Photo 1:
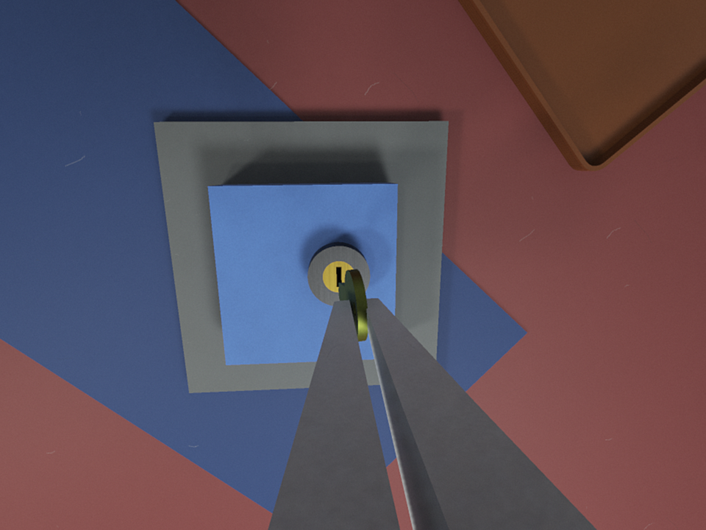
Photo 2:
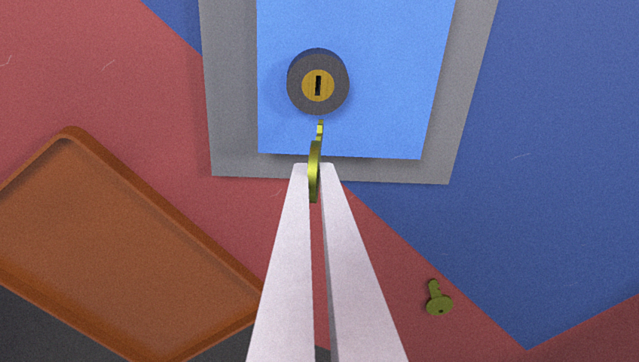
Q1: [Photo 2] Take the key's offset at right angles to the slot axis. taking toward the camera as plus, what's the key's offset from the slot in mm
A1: -3 mm

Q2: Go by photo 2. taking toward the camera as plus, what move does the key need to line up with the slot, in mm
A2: +3 mm

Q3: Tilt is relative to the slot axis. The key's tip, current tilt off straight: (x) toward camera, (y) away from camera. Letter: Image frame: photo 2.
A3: x

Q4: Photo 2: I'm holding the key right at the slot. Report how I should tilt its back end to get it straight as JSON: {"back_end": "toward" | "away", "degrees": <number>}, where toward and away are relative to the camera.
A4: {"back_end": "toward", "degrees": 10}

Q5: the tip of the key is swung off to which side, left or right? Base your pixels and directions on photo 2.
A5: right

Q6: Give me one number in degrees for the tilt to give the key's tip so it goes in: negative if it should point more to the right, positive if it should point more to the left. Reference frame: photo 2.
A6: +8°

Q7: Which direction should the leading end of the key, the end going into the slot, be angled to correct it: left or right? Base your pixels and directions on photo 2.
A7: left
